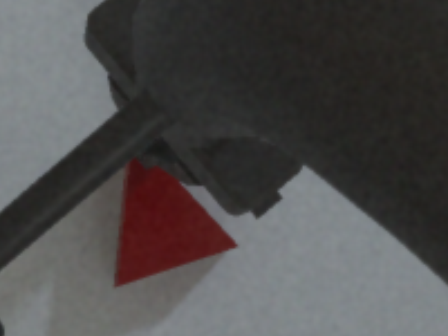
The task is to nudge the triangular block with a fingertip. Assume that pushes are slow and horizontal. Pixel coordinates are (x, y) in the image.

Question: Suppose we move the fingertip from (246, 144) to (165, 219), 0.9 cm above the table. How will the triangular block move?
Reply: It slides along with almost no turn.
